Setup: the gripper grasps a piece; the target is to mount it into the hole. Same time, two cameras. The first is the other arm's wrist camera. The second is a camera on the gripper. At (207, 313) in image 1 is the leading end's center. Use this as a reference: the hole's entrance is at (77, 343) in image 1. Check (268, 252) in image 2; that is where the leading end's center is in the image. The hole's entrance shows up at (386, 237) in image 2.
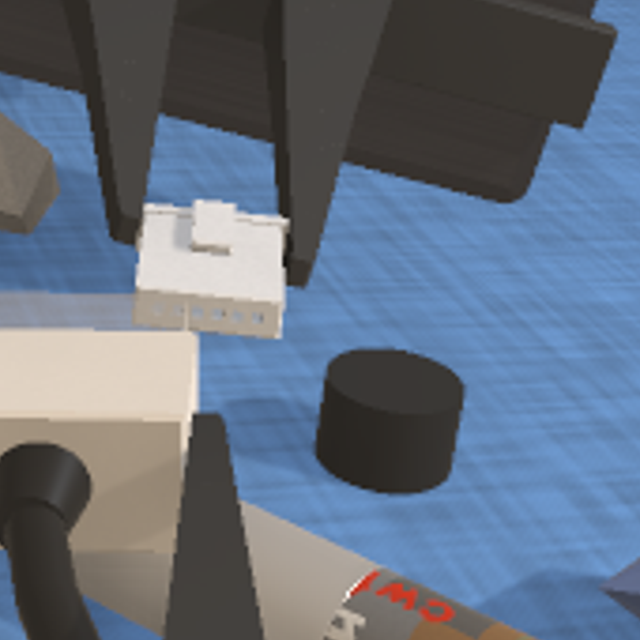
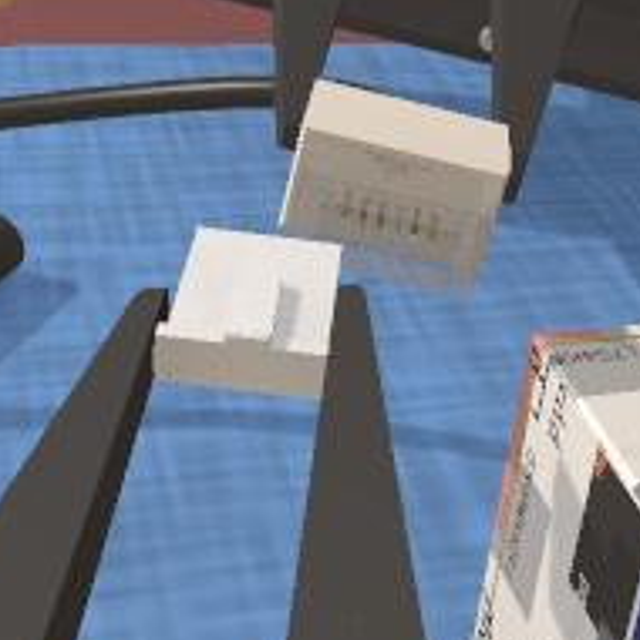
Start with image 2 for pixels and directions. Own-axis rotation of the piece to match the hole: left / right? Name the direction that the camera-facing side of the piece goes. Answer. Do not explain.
right

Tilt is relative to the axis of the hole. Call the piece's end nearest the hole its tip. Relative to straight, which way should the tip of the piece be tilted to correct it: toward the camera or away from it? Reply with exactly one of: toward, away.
away

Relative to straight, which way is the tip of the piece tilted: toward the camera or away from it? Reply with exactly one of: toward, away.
toward

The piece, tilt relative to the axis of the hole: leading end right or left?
left

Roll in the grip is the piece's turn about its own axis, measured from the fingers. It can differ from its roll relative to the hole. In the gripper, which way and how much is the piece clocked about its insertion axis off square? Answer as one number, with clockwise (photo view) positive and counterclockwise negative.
9°

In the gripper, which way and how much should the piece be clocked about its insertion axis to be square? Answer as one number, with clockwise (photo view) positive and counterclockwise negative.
-9°
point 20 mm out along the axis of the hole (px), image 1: (101, 251)
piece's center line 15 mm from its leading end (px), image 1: (210, 252)
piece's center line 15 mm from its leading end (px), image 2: (250, 331)
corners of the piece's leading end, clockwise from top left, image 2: (198, 225), (342, 243), (337, 280), (195, 262)
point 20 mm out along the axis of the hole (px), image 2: (373, 330)
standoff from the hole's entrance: 8.1 mm
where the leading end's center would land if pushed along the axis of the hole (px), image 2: (278, 218)
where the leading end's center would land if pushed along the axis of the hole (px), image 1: (203, 353)
